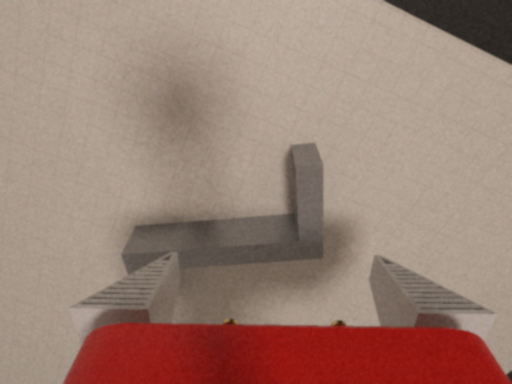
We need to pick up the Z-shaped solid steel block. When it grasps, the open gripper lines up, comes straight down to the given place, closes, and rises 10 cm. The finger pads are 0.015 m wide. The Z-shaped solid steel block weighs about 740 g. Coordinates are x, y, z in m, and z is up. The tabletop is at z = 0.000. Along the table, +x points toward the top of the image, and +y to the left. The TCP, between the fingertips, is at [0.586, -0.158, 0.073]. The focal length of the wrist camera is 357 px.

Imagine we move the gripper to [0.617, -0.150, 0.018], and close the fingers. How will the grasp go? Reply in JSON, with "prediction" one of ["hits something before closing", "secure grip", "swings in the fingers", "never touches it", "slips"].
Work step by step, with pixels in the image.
Open fingertips: [178, 153] and [338, 156]
Their height above the table: 0.018 m
Way in: clear.
The fingers overlap it by 0.013 m from their tips.
Width at the pads: 0.017 m
Once gripped, the pads press on it about 10° from head-on.
Weight: about 740 g
Center of mass: [224, 241], 0.076 m horizontally from the middle of where it's gripped
That's more twist than the pads can resist.
Answer: {"prediction": "swings in the fingers"}
